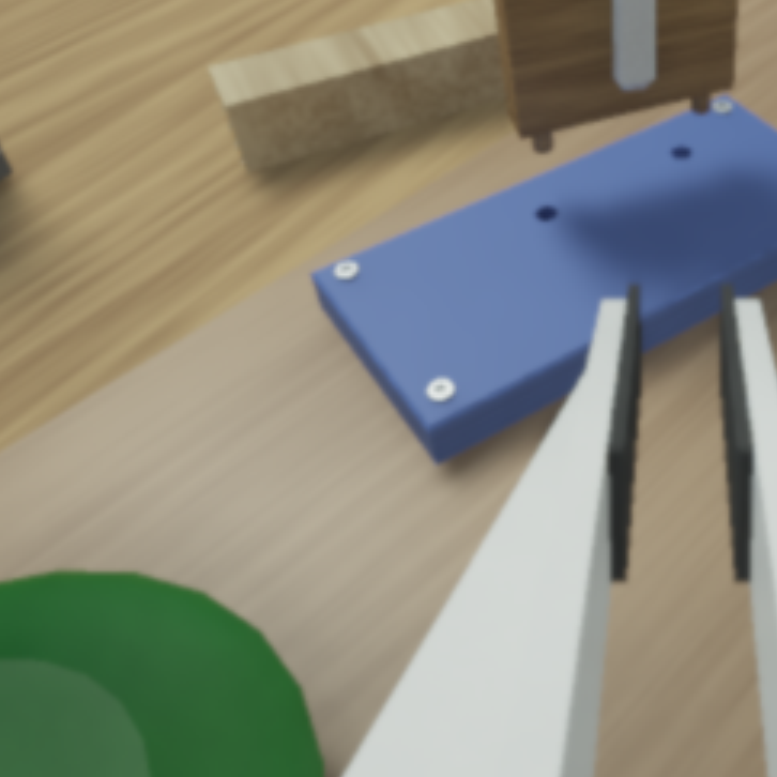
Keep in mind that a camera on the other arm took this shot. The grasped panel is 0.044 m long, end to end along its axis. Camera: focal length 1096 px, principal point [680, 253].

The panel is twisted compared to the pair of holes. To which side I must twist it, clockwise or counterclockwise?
Counterclockwise
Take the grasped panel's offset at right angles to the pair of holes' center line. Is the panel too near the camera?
No
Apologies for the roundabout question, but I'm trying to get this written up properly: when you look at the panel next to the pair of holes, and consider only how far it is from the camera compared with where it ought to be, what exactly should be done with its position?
Move it closer to the camera
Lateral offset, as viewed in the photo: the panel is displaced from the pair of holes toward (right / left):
Right
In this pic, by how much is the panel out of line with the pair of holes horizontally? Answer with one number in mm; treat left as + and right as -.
-2.1 mm
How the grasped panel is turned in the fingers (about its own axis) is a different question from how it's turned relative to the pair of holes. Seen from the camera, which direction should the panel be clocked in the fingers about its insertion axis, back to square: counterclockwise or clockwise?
clockwise
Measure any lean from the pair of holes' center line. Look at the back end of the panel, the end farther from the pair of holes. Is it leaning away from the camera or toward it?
Toward it
